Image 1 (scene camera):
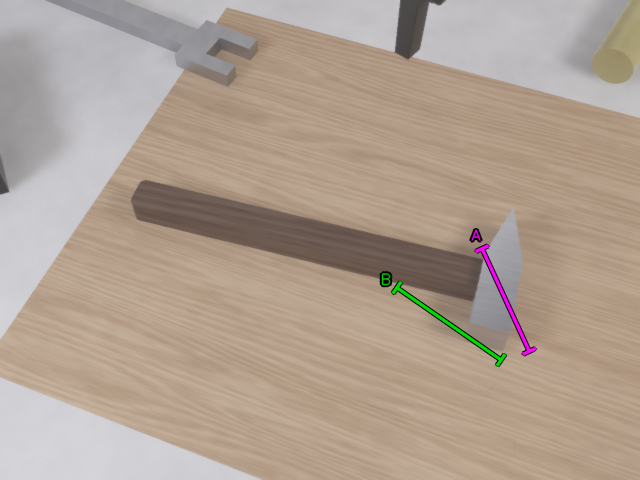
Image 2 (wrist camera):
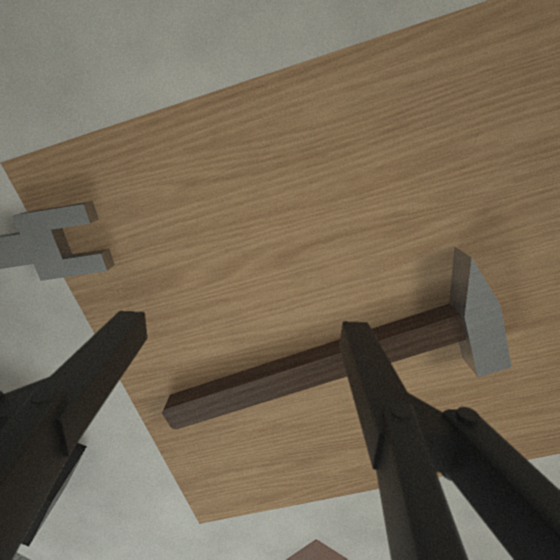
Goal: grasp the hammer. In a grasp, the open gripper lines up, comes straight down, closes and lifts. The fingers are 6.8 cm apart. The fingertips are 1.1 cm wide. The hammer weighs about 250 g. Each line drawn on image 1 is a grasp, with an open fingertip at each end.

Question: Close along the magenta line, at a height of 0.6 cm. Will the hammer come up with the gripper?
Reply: Yes

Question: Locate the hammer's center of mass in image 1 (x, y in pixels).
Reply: (467, 279)
